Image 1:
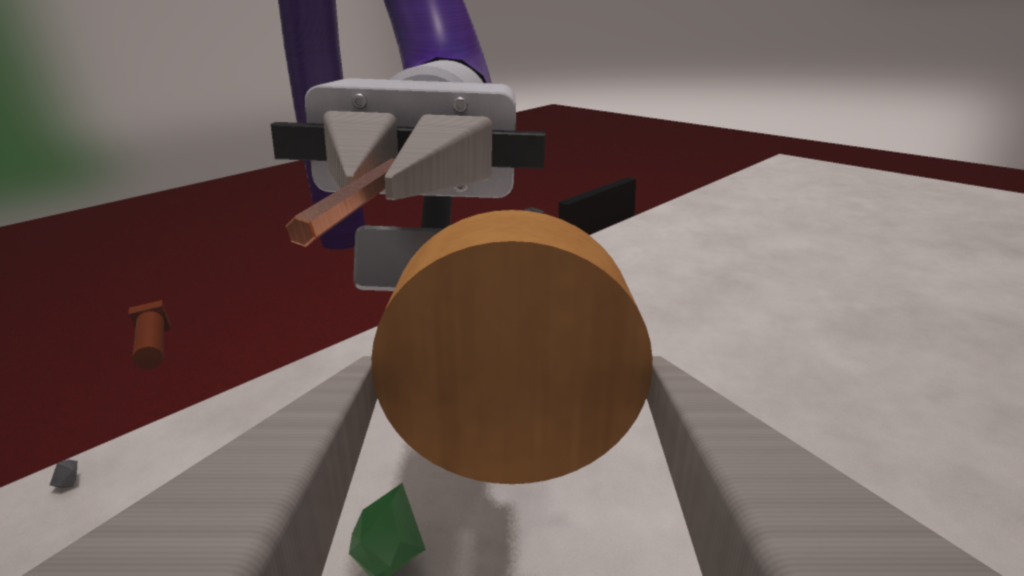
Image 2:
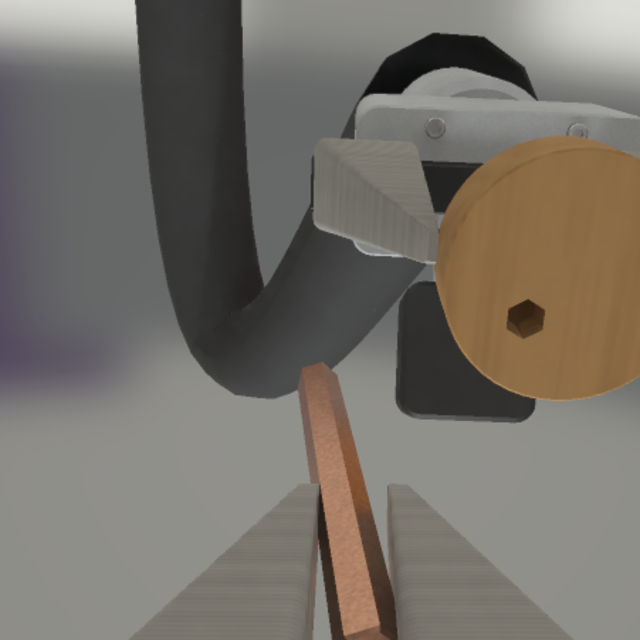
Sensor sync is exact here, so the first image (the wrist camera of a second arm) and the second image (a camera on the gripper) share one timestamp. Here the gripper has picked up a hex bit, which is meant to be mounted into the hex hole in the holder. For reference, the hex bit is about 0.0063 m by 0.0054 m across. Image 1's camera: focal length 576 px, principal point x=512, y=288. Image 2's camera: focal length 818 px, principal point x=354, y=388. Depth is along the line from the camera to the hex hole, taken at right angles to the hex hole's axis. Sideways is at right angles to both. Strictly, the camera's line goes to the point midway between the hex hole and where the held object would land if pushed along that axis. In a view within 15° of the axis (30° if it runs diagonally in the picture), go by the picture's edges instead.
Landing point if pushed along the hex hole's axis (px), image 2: x=321, y=345
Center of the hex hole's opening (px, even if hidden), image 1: x=471, y=292
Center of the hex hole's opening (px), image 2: x=525, y=319
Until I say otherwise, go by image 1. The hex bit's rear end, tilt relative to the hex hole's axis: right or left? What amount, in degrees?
6° right
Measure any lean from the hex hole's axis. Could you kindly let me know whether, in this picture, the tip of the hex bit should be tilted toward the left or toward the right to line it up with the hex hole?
The tip should be tilted toward the right.
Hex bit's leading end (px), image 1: x=299, y=232
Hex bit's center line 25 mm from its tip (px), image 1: x=349, y=199
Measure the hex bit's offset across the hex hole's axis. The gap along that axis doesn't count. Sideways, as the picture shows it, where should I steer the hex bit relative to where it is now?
Further right
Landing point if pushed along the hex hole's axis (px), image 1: x=270, y=258
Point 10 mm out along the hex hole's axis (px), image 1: x=475, y=270
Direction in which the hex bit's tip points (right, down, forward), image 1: [-0.12, 0.39, -0.91]
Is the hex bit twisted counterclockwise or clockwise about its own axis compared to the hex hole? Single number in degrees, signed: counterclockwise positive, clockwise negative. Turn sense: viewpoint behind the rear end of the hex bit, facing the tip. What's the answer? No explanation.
-12
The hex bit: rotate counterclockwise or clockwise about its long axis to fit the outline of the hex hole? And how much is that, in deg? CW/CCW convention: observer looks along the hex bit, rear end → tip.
12° counterclockwise
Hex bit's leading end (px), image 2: x=317, y=379
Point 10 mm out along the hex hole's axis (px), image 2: x=538, y=340
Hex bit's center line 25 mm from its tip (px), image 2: x=332, y=458
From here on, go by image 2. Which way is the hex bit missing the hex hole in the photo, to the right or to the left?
It's missing it to the left.
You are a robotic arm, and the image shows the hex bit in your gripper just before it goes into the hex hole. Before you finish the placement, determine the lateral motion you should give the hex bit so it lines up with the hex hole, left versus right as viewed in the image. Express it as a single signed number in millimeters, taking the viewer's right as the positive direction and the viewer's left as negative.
+34.0 mm
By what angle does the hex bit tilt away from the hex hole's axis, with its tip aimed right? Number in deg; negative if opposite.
-7
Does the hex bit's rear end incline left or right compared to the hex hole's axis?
Right
